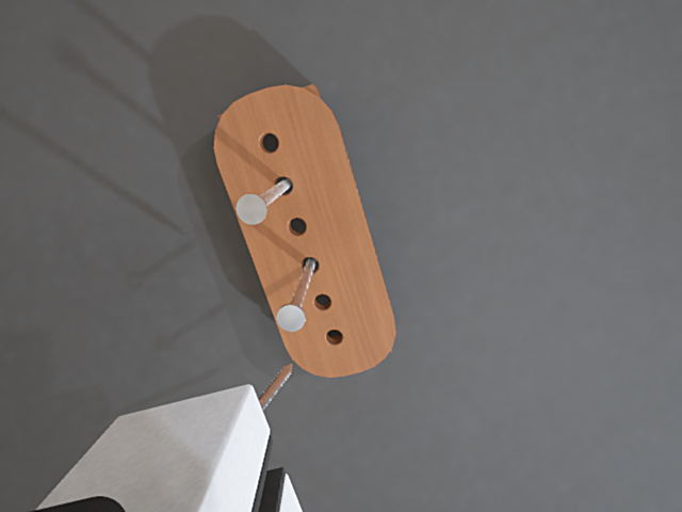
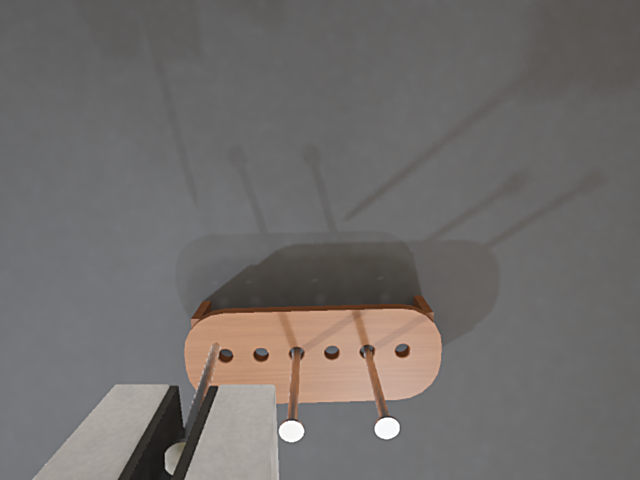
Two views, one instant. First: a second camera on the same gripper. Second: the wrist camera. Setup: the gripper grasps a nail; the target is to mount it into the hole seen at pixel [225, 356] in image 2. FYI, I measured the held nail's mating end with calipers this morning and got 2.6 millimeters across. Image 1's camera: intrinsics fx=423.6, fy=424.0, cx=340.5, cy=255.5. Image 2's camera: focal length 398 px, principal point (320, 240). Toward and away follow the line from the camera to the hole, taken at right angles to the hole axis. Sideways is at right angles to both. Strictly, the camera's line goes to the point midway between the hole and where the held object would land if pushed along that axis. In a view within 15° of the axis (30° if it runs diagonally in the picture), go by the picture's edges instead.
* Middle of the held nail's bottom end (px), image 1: (291, 364)
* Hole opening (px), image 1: (334, 337)
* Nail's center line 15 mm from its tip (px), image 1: (270, 392)
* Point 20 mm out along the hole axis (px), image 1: (329, 375)
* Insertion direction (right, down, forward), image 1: [0.04, -0.28, 0.96]
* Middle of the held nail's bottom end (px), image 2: (217, 342)
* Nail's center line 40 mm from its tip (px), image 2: (195, 416)
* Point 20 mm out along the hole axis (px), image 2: (210, 395)
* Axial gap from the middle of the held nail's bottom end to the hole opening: 11.3 mm
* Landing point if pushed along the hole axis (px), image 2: (225, 324)
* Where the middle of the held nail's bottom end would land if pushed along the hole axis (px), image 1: (297, 344)
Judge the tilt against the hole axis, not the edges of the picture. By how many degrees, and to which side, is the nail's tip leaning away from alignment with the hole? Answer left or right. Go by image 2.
3 degrees, left
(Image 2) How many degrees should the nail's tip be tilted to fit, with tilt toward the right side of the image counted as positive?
3°
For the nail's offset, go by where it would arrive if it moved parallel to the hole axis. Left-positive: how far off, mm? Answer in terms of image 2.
3.9 mm
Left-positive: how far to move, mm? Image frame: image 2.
-3.9 mm
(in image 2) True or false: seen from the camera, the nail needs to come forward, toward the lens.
False
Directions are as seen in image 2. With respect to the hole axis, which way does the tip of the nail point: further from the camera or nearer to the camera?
Further
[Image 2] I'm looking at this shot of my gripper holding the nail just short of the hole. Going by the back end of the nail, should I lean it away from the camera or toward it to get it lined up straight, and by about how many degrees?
Away from the camera, 12°
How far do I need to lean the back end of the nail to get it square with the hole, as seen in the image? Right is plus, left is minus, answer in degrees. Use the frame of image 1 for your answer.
12°
